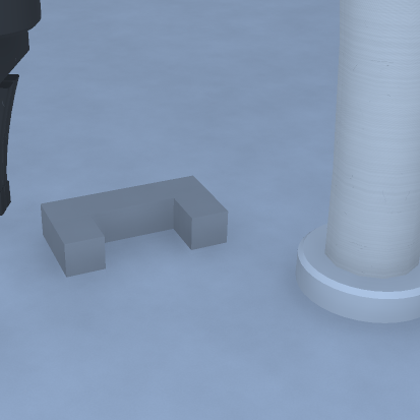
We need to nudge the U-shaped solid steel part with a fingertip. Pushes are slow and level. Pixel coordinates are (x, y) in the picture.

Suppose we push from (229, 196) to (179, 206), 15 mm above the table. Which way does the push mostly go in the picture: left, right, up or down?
left

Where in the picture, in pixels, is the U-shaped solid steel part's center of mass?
(131, 219)

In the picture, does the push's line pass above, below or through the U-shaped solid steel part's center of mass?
Through it

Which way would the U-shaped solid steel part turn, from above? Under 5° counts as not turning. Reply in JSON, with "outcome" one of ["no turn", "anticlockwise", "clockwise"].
{"outcome": "no turn"}
